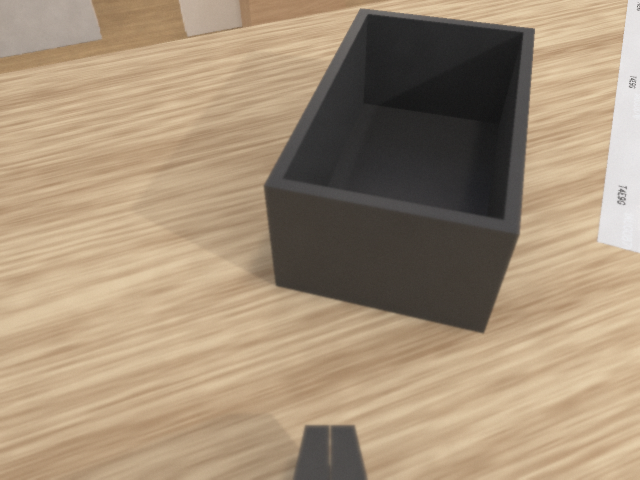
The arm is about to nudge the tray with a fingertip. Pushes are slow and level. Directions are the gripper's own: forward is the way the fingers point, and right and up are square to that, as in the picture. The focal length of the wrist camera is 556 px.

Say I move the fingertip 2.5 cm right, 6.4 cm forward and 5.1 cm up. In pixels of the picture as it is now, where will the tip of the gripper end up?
(400, 215)

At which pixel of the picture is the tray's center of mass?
(412, 159)

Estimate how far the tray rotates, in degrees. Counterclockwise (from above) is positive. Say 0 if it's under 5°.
0
